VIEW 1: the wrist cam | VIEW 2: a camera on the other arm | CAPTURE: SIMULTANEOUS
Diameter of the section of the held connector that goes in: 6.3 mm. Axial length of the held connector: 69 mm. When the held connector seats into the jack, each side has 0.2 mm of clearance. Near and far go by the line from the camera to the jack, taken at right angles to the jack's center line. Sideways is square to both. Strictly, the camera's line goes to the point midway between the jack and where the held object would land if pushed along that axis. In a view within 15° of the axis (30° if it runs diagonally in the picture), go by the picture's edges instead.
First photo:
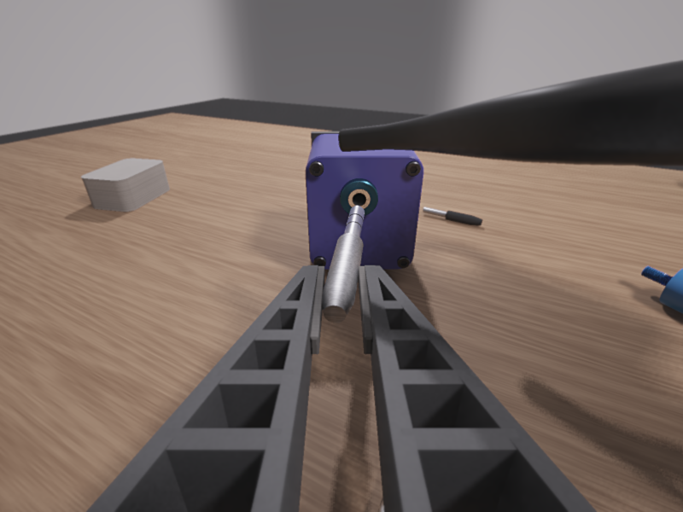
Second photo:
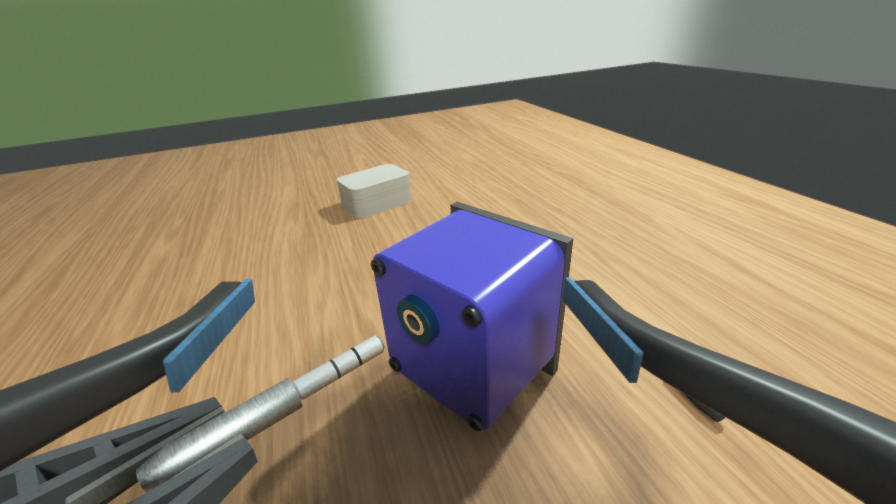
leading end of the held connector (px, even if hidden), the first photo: [357, 211]
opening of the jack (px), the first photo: [359, 199]
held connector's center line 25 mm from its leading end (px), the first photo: [351, 238]
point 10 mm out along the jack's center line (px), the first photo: [360, 208]
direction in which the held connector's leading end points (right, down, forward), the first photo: [0.13, -0.51, 0.85]
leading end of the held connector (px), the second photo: [380, 342]
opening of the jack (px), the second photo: [413, 322]
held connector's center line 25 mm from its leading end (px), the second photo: [310, 383]
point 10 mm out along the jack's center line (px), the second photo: [391, 338]
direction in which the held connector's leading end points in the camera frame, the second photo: [0.77, -0.38, 0.52]
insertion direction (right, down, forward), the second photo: [0.68, -0.42, 0.60]
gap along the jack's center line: 14 mm
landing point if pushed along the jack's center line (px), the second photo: [410, 321]
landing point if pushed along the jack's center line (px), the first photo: [356, 199]

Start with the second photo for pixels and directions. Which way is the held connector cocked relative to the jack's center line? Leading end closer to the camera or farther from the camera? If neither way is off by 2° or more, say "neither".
closer

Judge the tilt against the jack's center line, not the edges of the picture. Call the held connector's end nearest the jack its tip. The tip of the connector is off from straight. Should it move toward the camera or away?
away

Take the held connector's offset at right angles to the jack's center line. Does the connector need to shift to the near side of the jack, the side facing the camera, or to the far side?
near

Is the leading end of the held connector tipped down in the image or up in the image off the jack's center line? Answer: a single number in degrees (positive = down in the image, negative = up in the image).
+5

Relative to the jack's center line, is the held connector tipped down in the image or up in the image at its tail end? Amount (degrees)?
5° up
